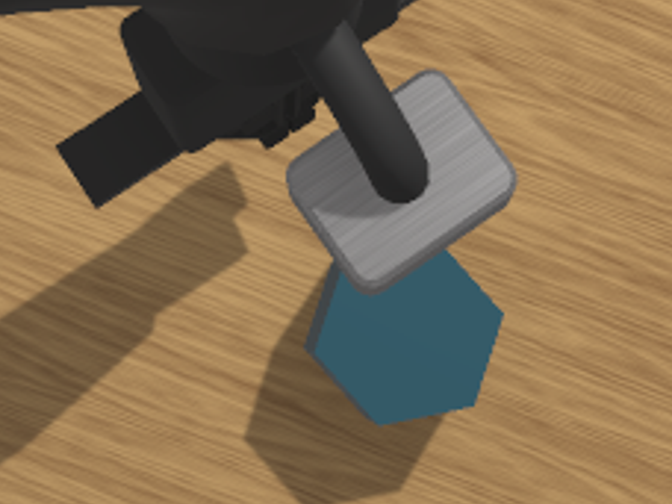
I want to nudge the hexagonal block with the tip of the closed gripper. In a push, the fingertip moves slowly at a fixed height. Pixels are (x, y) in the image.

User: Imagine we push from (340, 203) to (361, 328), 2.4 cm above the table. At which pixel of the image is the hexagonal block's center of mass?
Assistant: (401, 331)

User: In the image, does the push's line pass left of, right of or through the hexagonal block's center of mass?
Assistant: Left of it

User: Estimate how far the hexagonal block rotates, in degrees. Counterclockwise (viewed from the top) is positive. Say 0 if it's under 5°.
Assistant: 30
